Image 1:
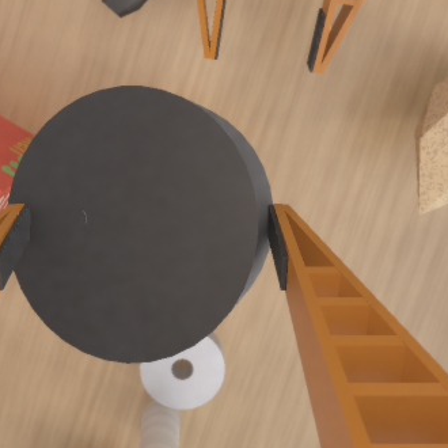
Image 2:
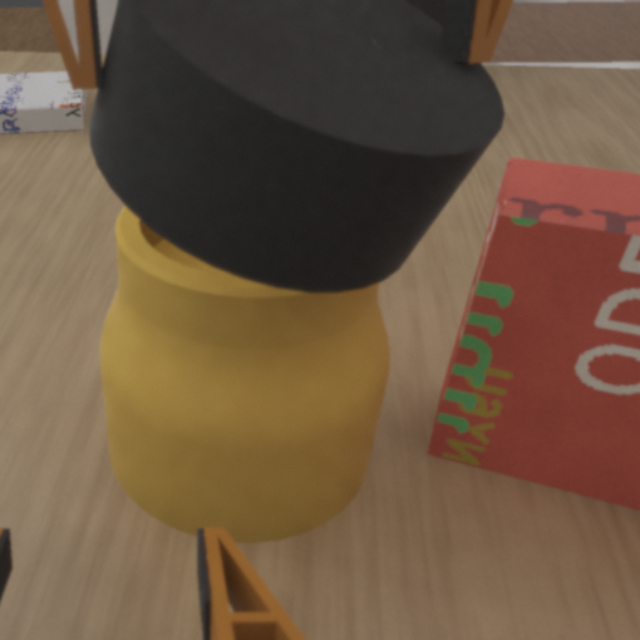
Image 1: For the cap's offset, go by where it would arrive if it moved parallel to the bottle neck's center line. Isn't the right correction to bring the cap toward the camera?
No
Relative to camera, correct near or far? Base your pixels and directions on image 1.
Far
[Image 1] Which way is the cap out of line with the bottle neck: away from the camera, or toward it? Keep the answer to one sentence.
It is out of line toward the camera.
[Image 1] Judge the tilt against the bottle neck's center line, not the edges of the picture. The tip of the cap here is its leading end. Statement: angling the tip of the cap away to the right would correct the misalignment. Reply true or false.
false
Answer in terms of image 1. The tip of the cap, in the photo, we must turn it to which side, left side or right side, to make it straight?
left
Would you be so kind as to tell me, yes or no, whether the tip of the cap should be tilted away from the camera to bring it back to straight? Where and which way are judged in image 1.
No
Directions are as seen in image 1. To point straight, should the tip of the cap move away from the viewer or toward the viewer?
toward
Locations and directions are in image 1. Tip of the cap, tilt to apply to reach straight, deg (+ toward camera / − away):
10°
